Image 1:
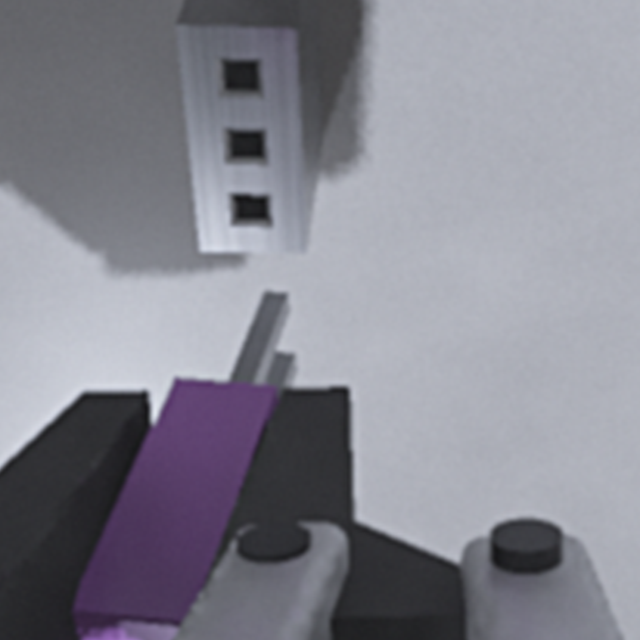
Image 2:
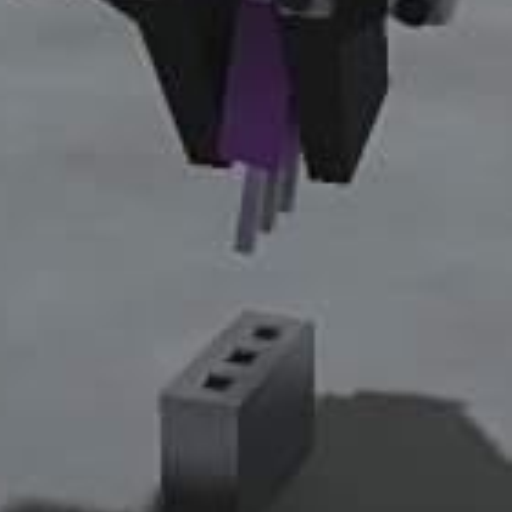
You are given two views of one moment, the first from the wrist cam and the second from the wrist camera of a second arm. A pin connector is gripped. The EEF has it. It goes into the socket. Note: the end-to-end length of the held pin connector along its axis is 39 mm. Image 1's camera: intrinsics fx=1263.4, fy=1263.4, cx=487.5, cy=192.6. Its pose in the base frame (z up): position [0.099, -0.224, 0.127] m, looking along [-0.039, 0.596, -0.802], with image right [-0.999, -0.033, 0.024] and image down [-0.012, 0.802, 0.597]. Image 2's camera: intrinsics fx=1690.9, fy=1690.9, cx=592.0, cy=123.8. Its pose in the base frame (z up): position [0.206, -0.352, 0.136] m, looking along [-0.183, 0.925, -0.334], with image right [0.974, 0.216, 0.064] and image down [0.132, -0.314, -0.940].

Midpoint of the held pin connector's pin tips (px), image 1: [285, 360]
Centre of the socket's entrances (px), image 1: [245, 147]
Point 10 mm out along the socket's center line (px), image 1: [231, 207]
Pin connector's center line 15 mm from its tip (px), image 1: [244, 473]
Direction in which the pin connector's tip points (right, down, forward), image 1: [0.12, -0.59, 0.80]
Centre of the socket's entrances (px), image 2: [240, 355]
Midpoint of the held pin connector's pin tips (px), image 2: [264, 229]
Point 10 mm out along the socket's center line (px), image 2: [240, 291]
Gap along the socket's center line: 11.6 mm
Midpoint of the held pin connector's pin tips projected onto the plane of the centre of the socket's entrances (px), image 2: [264, 299]
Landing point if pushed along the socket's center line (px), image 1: [296, 285]
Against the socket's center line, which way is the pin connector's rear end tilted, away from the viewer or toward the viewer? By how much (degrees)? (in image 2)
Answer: Toward, 3°
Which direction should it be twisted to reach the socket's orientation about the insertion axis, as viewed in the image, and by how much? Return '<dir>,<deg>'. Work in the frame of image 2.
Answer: clockwise,3
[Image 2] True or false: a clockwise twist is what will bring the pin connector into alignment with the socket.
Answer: True
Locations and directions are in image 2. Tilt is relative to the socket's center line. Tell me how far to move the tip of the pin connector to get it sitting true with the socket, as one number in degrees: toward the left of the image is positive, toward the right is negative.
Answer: -8°
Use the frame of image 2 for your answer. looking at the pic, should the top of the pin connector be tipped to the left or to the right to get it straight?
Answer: left
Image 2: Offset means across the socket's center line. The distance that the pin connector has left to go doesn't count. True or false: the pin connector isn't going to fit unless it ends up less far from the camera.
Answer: True
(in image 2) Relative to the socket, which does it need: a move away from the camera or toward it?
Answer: toward
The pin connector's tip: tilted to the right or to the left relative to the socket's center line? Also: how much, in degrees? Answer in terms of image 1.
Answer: Right, 8°
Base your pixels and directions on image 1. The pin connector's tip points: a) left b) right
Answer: b
